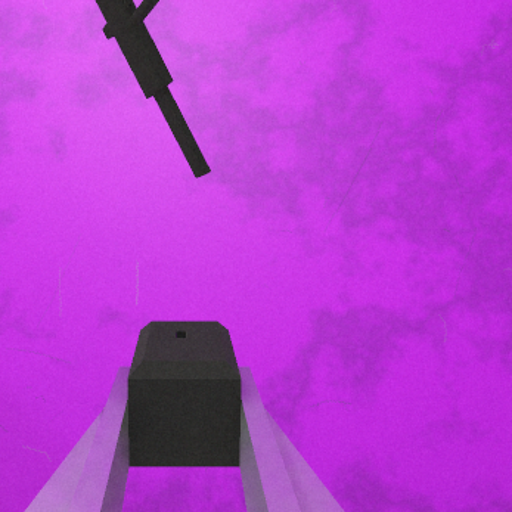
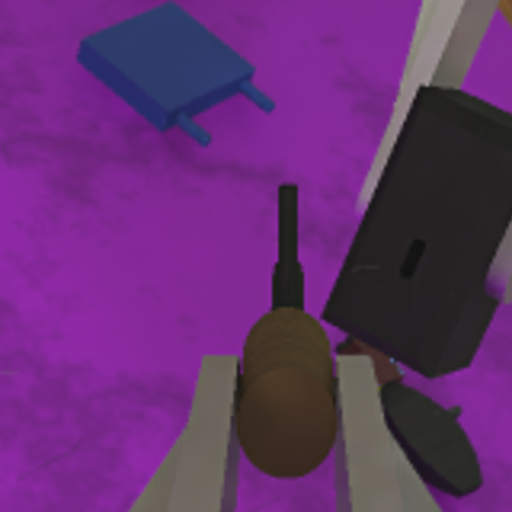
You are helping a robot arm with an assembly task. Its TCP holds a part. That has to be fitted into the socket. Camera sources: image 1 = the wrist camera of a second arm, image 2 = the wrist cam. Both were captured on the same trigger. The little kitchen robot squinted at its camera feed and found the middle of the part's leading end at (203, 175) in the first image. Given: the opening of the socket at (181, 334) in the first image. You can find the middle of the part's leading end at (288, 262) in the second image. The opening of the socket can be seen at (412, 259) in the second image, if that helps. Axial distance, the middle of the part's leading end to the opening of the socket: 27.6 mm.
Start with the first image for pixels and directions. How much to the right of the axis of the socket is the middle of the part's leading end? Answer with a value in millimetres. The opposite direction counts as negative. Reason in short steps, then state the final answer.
Tip at (203, 175), socket at (181, 334)
Gap along the axis ≈ 27.6 mm
Pushed straight in, it lands at (202, 333)
Its miss has a component of 21.4 px right
Scale that way ≈ 5.59 px/mm
Offset = 21.4 / 5.59 = 3.8 mm
=> 3.8
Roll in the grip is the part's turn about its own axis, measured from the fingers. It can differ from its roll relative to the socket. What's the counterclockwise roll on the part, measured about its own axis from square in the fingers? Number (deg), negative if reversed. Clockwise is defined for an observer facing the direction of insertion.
0
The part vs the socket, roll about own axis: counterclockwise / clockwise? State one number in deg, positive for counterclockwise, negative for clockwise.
22
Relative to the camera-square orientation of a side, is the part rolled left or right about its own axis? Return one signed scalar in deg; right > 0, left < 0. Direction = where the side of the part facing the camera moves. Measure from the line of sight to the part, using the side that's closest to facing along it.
22
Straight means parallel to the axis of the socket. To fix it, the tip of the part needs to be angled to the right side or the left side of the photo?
It needs to be angled to the left side.
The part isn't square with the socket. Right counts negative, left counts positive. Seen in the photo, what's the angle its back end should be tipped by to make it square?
-28°
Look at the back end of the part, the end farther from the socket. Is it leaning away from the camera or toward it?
Toward it
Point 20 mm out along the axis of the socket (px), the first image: (180, 220)
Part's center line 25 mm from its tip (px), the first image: (130, 33)
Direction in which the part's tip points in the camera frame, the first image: [0.47, 0.84, 0.25]
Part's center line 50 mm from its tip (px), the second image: (286, 411)
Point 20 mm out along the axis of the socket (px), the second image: (346, 269)
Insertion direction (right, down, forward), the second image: [0.46, -0.11, 0.88]
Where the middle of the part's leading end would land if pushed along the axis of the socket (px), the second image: (385, 249)
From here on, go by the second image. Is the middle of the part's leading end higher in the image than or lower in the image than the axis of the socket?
Higher
